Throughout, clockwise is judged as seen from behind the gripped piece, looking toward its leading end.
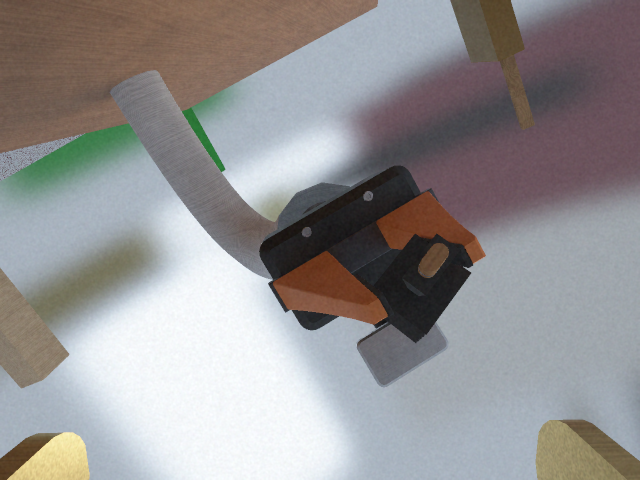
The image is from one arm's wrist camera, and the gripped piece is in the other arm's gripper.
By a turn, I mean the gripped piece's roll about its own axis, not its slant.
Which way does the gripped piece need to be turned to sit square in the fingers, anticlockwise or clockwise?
anticlockwise
